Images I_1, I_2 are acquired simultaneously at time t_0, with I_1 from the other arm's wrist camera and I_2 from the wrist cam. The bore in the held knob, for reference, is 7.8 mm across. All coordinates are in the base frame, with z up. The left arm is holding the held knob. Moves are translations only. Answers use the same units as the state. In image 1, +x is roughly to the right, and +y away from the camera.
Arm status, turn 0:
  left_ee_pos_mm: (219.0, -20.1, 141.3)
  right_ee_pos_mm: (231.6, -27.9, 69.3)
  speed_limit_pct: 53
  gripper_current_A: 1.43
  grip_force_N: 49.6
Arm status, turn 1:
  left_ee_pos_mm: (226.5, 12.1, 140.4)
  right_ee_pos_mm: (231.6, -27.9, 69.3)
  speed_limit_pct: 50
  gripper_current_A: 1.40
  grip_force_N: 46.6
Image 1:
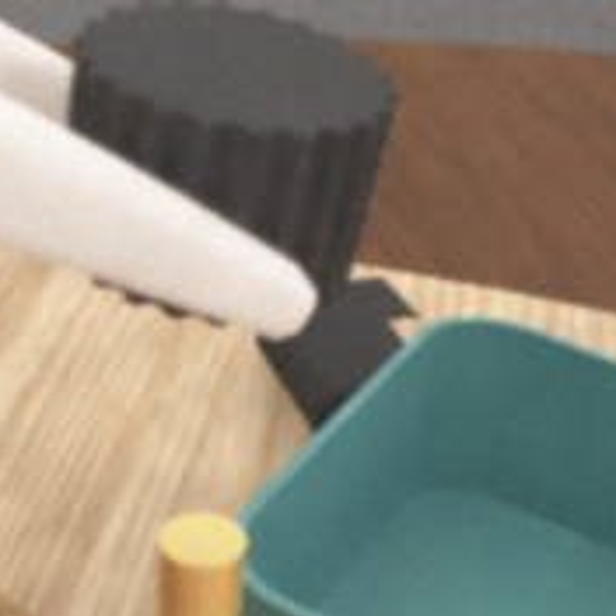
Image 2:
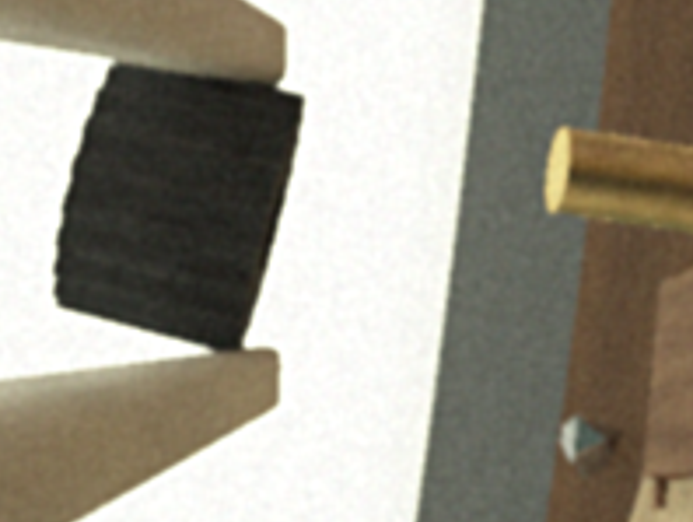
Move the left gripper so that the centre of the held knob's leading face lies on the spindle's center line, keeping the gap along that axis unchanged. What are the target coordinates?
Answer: (226.8, 3.7, 140.4)

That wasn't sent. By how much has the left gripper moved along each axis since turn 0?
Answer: (7.5, 32.2, -0.9)
